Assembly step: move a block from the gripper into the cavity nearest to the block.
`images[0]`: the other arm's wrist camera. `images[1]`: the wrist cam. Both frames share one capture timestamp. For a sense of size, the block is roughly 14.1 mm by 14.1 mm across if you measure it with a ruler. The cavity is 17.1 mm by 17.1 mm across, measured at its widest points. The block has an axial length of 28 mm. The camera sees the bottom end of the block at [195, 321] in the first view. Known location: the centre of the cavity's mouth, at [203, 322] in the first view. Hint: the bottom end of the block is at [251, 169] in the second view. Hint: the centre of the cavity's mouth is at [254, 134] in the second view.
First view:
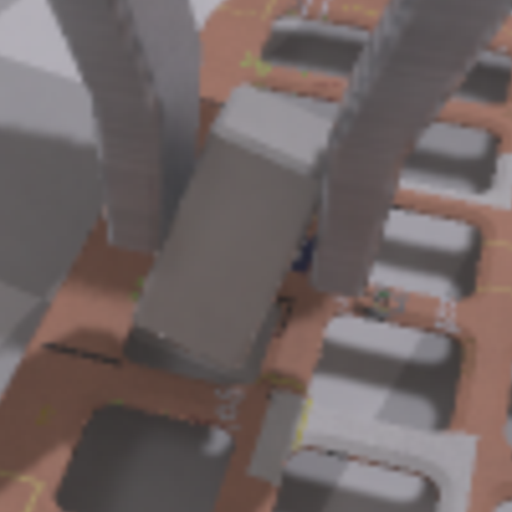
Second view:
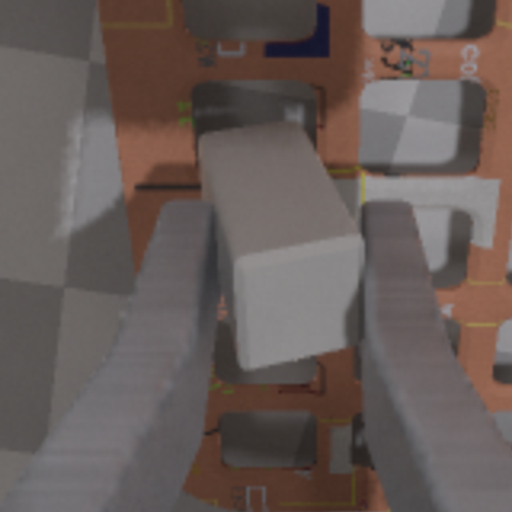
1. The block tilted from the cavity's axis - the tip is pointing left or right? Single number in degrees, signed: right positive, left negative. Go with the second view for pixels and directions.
-14.1

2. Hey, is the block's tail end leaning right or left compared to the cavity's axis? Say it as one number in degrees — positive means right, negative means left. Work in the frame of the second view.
14.1

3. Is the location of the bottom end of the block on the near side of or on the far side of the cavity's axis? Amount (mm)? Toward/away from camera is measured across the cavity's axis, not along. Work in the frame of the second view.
3.3 mm to the far side

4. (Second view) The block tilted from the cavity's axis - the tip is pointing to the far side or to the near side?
Far side

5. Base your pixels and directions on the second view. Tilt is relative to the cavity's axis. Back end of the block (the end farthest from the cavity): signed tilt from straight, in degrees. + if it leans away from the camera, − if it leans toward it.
-13.4°

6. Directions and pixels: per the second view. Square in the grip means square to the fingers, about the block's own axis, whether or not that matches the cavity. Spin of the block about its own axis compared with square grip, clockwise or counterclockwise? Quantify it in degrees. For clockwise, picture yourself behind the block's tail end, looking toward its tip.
1.6° counterclockwise

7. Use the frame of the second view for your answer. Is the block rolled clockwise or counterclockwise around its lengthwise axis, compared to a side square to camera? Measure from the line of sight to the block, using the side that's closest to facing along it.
Clockwise
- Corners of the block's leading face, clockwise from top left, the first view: [162, 275], [251, 316], [230, 370], [135, 326]
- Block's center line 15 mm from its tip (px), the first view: [240, 222]
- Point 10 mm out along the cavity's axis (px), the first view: [207, 261]
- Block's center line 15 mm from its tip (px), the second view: [275, 233]
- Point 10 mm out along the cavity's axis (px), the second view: [248, 186]
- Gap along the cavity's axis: 3.2 mm
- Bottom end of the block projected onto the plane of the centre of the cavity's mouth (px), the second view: [253, 153]
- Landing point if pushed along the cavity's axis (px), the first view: [194, 340]

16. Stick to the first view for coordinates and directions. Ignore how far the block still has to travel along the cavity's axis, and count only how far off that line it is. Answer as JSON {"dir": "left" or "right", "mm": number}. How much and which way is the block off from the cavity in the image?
{"dir": "left", "mm": 1.0}
